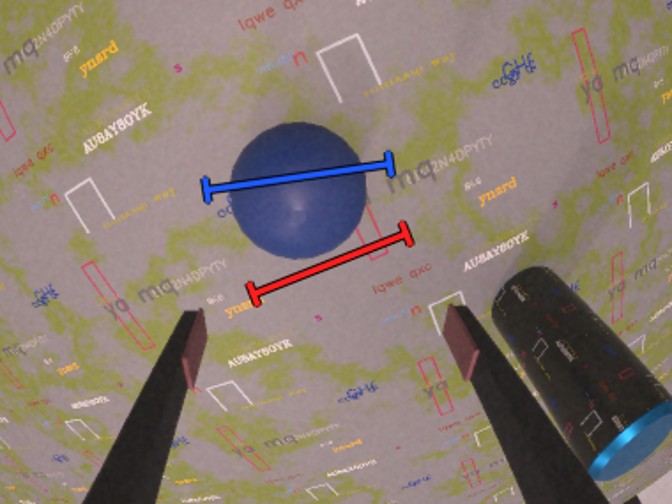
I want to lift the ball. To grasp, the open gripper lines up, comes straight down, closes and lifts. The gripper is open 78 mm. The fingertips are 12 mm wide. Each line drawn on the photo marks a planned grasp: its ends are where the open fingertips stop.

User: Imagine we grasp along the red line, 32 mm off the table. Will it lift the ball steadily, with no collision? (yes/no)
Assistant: no
